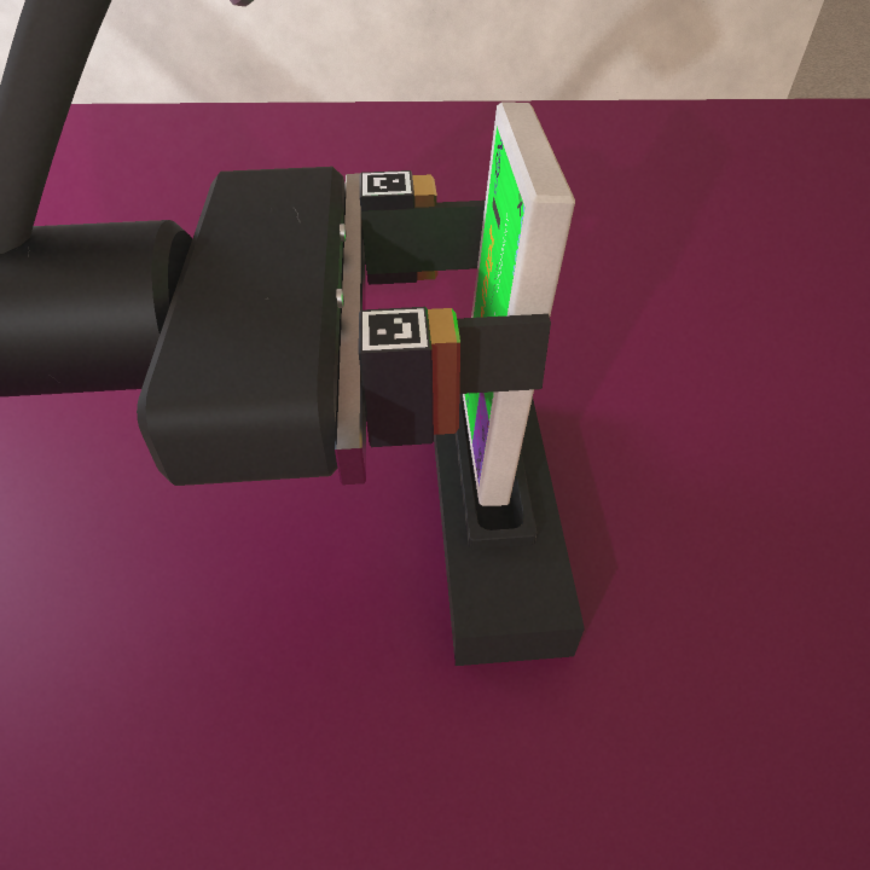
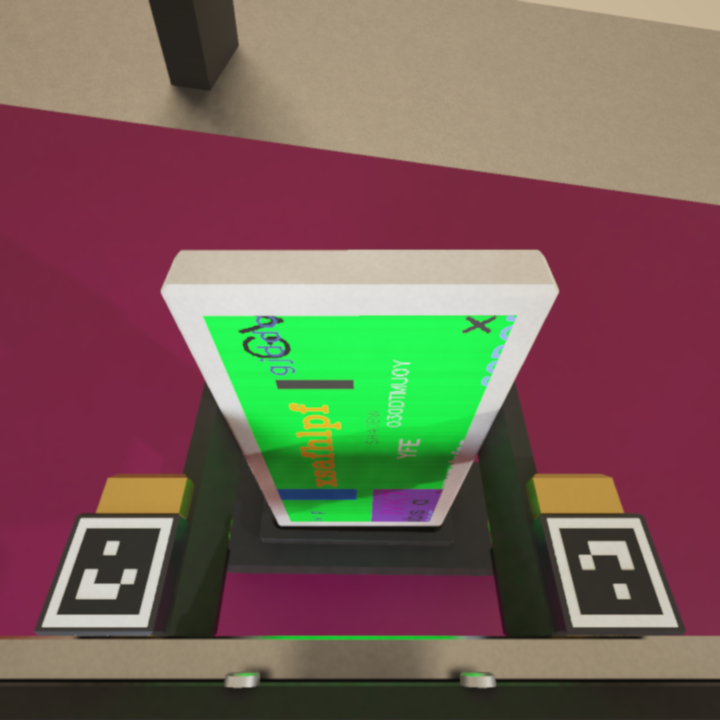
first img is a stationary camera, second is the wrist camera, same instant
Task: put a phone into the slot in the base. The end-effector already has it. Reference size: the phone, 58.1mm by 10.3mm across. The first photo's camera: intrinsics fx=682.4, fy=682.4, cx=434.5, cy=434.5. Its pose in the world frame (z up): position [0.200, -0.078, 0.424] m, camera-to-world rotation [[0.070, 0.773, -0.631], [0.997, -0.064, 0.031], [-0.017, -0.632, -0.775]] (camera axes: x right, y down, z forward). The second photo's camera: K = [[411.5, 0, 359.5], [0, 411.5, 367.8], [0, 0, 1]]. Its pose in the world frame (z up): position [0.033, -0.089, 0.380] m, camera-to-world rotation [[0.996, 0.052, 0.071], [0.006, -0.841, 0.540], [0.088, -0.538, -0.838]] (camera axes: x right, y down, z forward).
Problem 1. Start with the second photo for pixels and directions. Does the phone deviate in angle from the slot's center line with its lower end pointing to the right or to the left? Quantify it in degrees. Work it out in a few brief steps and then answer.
Lower end at [360, 511]
50 mm back along its center line: [360, 449]
If it were straight, that would be at [377, 464]
The difference has a component of 16.8 px to the left
At about 3.8 px/mm, that's 16.8 / 3.8 = 4.4 mm
Its tail end leans asin(4.4 / 50) = 5° that way, so its lower end points to the right
Final answer: right, 5 degrees
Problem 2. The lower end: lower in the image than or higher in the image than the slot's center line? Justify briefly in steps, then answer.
Lower end at [360, 511], slot at [358, 508]
Gap along the axis ≈ 6.4 mm
Pushed straight in, it lands at [358, 516]
Its miss has a component of 7.9 px toward the bottom of the picture
Scale that way ≈ 2.74 px/mm
Offset = 7.9 / 2.74 = 2.9 mm
Final answer: lower
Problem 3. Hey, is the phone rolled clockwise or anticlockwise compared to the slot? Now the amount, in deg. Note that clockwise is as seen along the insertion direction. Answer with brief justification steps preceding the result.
Across its lower end, its midline runs from [283, 511] to [437, 511]
Matched to the slot, that would run from [283, 512] to [437, 511]
So it's rolled about 0°
Final answer: 0 degrees
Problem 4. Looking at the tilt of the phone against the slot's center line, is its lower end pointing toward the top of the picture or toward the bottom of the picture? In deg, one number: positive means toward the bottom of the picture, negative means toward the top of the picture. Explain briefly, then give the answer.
Lower end at [360, 511]
50 mm back along its center line: [360, 449]
If it were straight, that would be at [377, 464]
The difference has a component of 15.5 px toward the top of the picture
At about 3.65 px/mm, that's 15.5 / 3.65 = 4.2 mm
Its tail end leans asin(4.2 / 50) = 5° that way, so its lower end points toward the bottom of the picture
Final answer: 5
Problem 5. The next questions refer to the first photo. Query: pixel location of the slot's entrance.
[490, 455]
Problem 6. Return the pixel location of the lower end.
[483, 445]
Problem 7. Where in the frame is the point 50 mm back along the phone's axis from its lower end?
[501, 335]
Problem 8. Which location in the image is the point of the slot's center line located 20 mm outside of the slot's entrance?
[493, 420]
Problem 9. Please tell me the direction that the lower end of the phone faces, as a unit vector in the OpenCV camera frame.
[-0.06, 0.70, 0.71]
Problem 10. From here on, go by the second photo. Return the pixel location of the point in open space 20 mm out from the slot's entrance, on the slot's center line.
[363, 493]
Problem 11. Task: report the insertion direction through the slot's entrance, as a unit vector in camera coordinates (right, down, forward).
[-0.09, 0.54, 0.84]
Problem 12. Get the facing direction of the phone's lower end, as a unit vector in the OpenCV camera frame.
[0.00, 0.61, 0.79]
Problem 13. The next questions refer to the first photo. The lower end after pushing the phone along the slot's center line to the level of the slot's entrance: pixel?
[483, 455]
